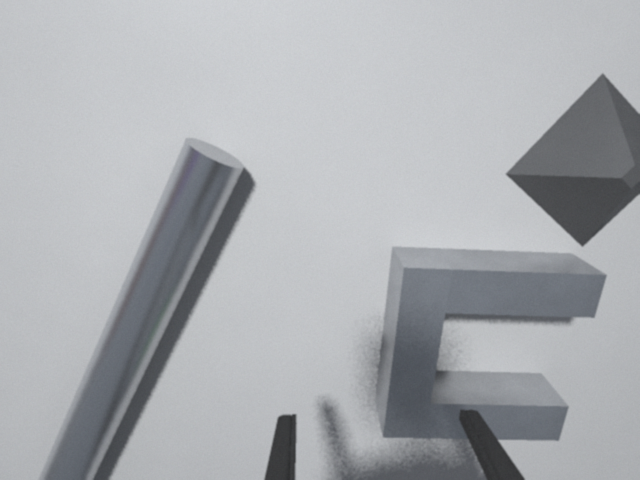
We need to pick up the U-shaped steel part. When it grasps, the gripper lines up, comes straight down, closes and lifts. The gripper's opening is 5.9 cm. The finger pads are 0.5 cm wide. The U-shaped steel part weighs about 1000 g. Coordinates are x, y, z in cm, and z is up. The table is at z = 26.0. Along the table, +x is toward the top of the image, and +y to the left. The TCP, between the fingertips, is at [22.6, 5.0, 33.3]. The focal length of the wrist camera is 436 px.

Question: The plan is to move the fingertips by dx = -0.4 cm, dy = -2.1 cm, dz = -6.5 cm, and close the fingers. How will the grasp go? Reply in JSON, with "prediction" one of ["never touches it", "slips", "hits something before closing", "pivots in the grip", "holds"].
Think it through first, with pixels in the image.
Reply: Open fingertips: [340, 332] and [456, 330]
Their height above the table: 0.8 cm
Way in: clear.
The fingers overlap it by 1.9 cm from their tips.
Width at the pads: 2.1 cm
Once gripped, the pads press on it head-on.
Weight: about 1000 g
Center of mass: [462, 345], 2.9 cm horizontally from the middle of where it's gripped
The pads can hold that.
Answer: {"prediction": "holds"}

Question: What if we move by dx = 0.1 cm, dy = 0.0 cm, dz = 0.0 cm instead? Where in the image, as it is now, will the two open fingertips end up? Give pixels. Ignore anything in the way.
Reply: [296, 416] and [459, 412]

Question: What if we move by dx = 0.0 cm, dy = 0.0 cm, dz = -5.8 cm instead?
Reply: [298, 332] and [419, 330]

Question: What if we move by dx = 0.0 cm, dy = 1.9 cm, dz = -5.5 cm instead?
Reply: [259, 337] and [383, 334]

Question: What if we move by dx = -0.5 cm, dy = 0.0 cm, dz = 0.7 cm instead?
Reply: [296, 444] and [464, 440]

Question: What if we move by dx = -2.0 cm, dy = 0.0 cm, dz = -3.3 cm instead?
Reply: [298, 402] and [430, 399]

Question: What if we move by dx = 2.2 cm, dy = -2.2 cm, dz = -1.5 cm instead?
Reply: [355, 340] and [509, 337]

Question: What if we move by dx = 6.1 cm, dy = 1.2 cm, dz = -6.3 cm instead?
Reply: [269, 209] and [400, 208]
